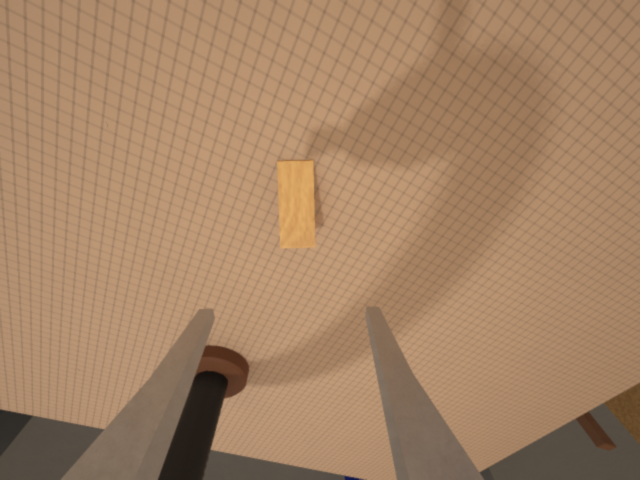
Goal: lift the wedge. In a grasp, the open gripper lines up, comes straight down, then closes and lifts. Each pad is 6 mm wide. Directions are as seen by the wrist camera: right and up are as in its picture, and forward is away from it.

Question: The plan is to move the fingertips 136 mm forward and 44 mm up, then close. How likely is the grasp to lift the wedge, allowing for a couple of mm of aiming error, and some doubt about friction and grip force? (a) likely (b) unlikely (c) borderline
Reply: a

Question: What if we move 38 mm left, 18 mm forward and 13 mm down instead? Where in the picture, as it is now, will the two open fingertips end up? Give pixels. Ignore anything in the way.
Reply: (147, 329) and (279, 328)

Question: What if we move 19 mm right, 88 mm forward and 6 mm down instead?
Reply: (286, 290) and (373, 289)

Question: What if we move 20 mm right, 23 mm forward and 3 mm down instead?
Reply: (272, 307) and (398, 306)

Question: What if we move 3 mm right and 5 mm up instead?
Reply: (220, 300) and (372, 298)
